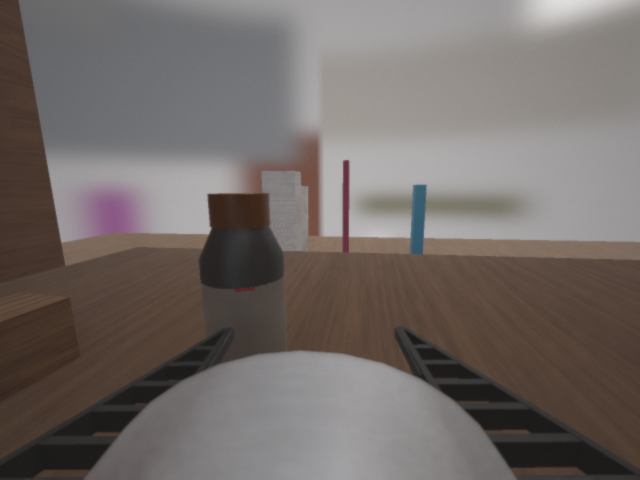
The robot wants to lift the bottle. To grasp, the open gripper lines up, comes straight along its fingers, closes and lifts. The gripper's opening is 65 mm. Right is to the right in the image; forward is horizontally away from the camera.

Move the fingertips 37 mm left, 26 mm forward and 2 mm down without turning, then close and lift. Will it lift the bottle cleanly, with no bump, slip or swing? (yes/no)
yes

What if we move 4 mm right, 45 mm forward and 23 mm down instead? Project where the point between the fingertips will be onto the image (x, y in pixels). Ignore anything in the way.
(323, 330)

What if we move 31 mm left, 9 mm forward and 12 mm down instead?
(244, 347)
